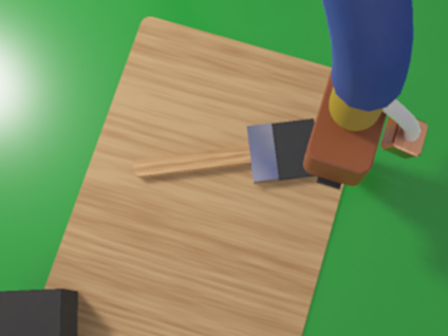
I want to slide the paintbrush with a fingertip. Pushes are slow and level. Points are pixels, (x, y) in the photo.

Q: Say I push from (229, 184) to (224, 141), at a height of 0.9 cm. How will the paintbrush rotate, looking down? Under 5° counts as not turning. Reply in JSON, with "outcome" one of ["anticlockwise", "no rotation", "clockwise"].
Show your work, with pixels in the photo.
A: In the photo, it goes mostly up.
The center of mass is at (250, 155).
The push's line passes left of the center of mass.
Pushing up, left of the center of mass, turns it clockwise.
Answer: {"outcome": "clockwise"}
